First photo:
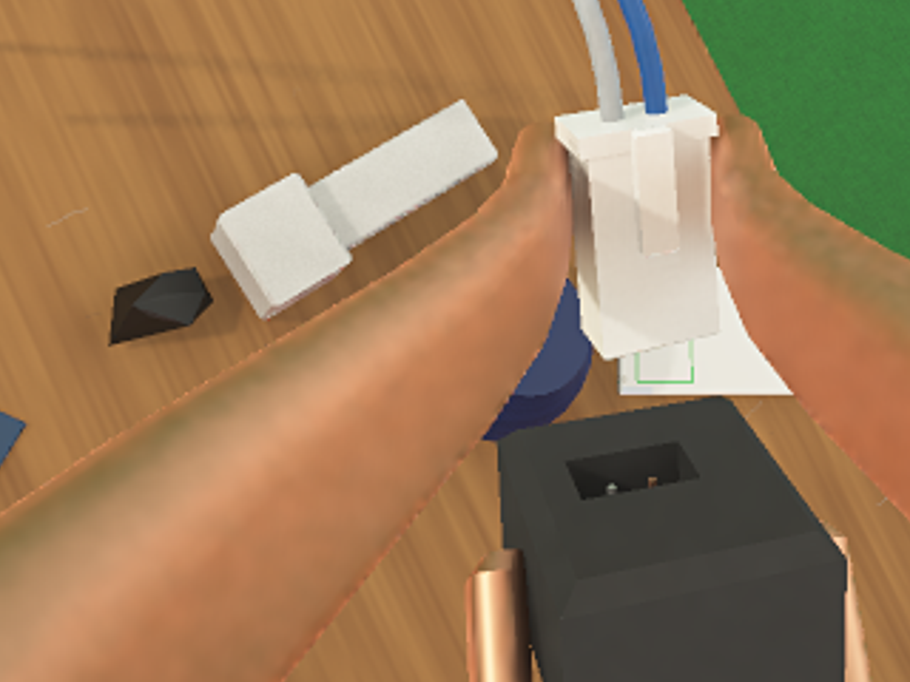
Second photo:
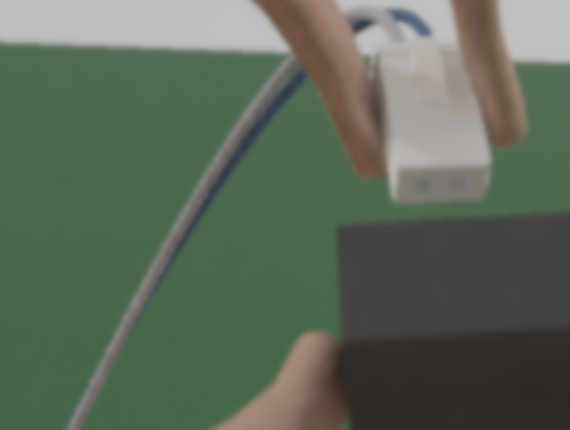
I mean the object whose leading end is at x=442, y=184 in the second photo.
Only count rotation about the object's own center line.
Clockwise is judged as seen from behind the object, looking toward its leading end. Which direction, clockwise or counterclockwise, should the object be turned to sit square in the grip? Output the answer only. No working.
clockwise

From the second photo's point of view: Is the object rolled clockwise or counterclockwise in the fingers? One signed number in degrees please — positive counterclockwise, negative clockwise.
-19

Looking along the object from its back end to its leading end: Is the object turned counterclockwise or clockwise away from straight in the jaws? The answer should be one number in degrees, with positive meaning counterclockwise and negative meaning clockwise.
+19
